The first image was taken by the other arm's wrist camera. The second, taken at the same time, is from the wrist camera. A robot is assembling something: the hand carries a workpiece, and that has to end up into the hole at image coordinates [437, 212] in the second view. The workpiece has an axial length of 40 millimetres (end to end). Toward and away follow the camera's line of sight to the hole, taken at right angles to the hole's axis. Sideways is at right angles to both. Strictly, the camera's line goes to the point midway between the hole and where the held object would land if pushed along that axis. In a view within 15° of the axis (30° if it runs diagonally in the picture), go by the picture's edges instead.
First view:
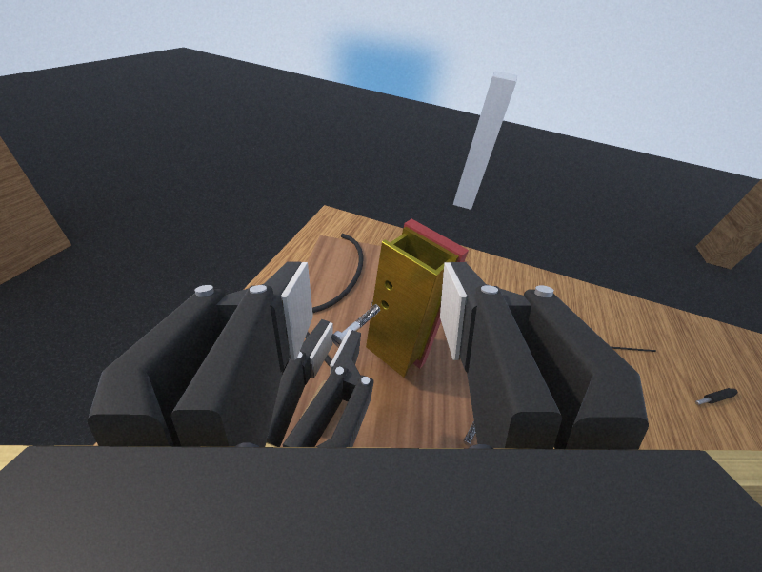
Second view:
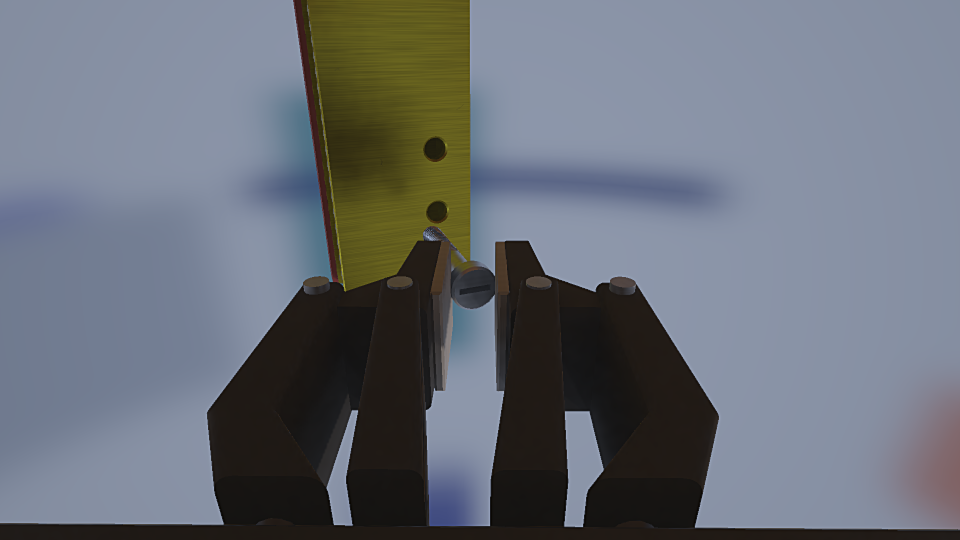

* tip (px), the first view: (377, 307)
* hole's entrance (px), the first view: (388, 285)
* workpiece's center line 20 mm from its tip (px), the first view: (358, 324)
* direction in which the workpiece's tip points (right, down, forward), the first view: [0.64, -0.50, 0.59]
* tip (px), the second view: (431, 234)
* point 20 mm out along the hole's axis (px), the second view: (455, 232)
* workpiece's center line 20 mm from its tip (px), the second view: (451, 258)
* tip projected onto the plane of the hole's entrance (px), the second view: (413, 211)
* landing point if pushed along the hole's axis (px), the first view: (396, 292)
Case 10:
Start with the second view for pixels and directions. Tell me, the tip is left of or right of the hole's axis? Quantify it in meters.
0.008 m left
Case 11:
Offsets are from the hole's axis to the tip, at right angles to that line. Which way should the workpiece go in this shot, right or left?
It should go right.
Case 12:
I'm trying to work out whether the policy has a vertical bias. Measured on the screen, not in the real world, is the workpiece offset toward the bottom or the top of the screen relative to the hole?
Top
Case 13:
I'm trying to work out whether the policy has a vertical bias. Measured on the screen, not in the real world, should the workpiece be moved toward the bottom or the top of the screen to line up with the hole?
Bottom
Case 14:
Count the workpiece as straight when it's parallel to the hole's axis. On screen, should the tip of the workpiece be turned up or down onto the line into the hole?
up
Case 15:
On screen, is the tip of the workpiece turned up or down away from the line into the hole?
down
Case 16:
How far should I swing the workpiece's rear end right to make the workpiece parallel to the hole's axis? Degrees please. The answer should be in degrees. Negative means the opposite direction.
+1
